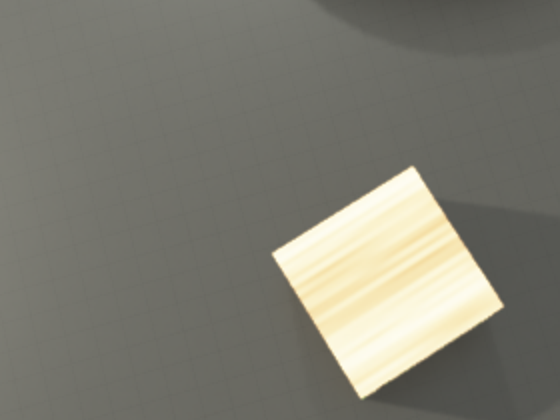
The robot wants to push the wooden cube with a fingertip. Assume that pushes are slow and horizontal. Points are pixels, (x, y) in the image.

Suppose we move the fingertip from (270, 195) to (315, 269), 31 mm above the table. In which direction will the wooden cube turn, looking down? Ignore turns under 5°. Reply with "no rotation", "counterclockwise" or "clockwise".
counterclockwise
